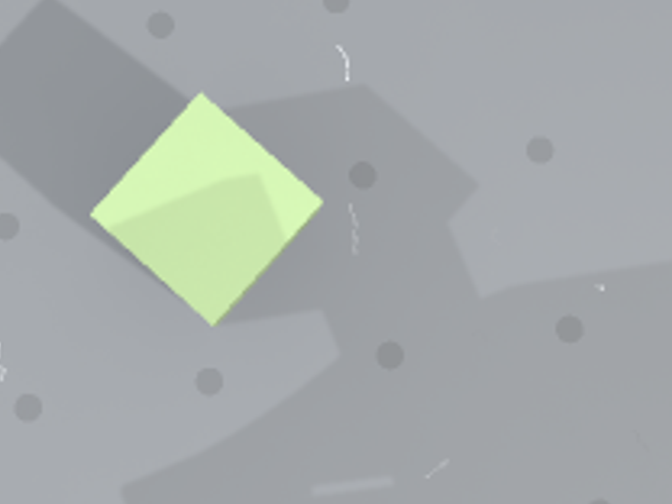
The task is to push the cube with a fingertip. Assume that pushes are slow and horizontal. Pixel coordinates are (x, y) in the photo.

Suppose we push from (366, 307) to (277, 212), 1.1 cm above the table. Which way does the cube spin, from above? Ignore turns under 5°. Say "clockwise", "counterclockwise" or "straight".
counterclockwise
